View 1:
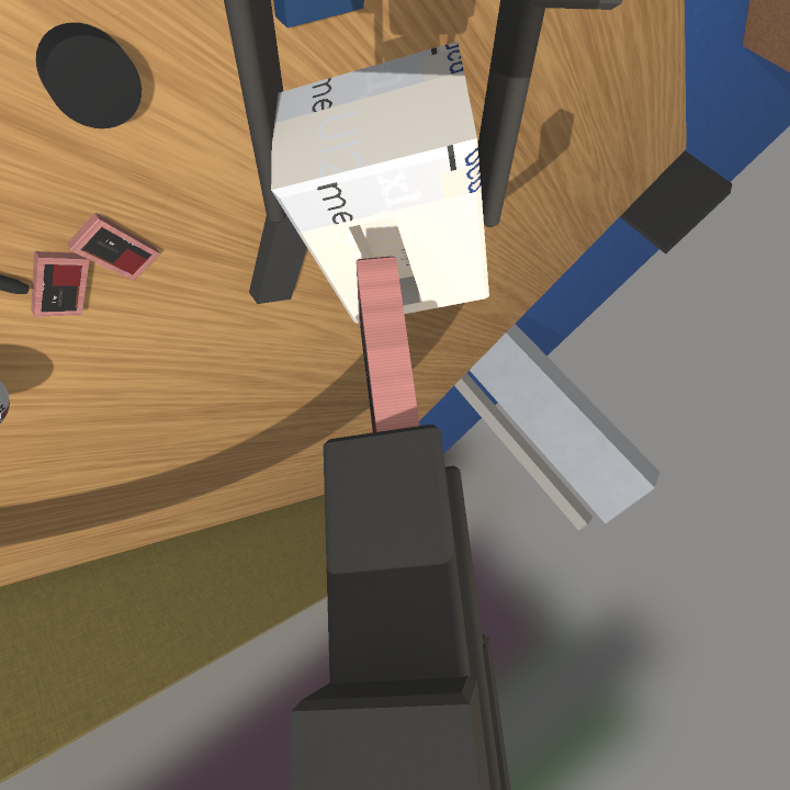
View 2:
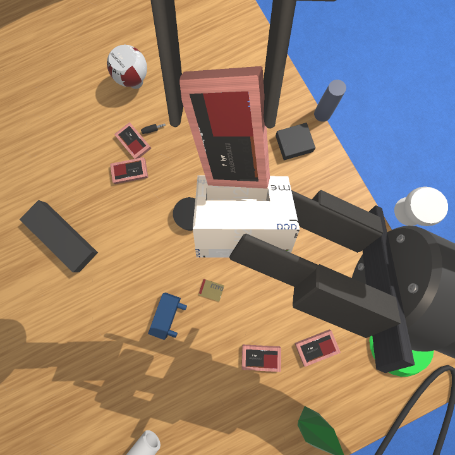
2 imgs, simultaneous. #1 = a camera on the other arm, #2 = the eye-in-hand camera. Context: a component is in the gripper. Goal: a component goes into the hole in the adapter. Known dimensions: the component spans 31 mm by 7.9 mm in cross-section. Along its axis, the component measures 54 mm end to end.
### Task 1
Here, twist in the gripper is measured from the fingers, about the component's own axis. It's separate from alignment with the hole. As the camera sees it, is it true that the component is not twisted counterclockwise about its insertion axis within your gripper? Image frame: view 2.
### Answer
Yes

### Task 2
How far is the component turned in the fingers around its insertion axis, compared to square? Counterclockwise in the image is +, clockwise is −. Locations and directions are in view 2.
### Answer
-15°

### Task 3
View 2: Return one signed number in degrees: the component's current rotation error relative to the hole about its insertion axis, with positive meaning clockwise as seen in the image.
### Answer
15

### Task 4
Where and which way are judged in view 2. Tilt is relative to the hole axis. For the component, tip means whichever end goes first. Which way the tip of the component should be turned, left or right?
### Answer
It should be turned to the left.

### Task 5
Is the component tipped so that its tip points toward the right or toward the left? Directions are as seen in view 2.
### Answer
Its tip points toward the right.

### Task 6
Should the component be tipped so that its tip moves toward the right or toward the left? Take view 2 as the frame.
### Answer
Its tip should move toward the left.

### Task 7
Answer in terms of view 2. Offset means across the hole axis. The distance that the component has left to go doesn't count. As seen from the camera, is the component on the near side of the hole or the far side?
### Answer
far

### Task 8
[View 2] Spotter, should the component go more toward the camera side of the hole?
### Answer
Yes

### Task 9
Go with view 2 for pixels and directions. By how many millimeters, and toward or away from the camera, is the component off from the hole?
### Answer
4.0 mm away from the camera.
